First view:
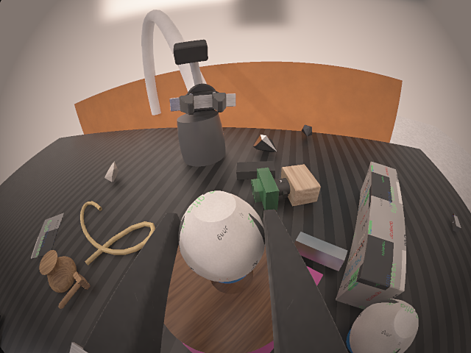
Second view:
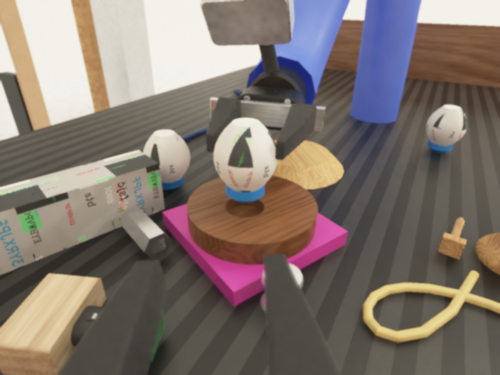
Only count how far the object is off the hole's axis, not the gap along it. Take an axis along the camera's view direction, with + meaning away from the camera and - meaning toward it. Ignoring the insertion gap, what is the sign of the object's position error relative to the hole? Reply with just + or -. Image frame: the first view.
+
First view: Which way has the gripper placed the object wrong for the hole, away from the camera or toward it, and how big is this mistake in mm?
Away from the camera, 1.5 mm.
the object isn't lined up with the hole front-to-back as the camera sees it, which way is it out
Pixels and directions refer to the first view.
back, away from the camera
